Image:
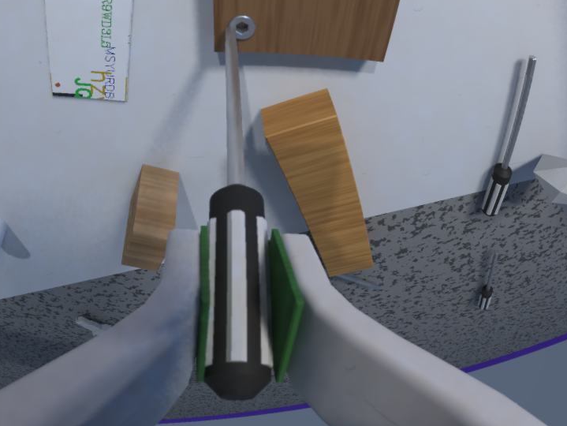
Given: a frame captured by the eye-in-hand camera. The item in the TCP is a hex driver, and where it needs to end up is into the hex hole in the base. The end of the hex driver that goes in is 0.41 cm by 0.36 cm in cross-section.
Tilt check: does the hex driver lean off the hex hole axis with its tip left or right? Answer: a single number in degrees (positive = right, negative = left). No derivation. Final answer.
1

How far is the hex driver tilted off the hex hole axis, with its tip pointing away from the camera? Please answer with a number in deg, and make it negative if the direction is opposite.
-1

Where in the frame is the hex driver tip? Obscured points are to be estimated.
(230,30)

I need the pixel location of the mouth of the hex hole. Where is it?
(242,28)

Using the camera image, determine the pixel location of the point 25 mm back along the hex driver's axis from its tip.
(232,66)

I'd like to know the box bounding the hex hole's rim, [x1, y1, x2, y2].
[236, 22, 248, 33]

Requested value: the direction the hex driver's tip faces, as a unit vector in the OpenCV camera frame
[0.05, -0.86, 0.51]

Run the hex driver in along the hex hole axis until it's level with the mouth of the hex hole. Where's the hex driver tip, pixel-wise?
(230,30)
